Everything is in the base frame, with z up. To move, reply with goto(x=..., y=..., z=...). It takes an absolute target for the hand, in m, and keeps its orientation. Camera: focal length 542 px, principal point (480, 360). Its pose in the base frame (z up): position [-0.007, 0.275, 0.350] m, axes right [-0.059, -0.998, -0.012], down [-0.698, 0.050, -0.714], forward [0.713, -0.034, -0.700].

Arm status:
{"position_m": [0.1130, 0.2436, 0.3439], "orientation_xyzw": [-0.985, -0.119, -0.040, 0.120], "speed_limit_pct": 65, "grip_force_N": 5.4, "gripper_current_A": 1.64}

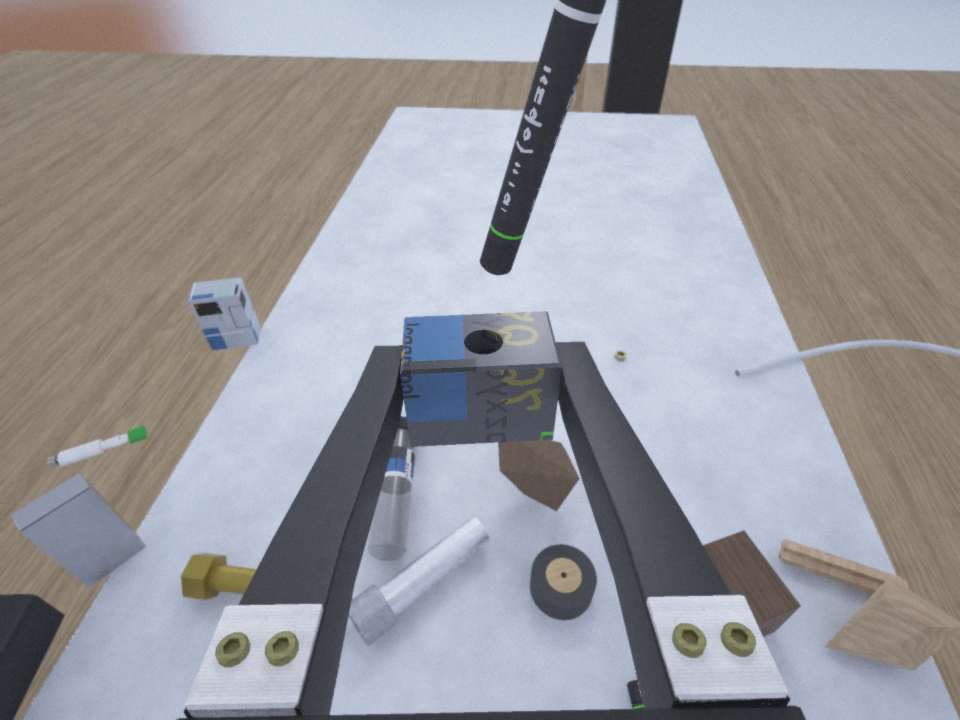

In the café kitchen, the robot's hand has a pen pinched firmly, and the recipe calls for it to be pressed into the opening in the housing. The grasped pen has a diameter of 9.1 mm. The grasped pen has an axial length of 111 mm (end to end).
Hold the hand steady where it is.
goto(x=0.1130, y=0.2436, z=0.3439)
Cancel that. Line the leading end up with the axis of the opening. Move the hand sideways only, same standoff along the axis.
goto(x=0.1143, y=0.2468, z=0.3439)
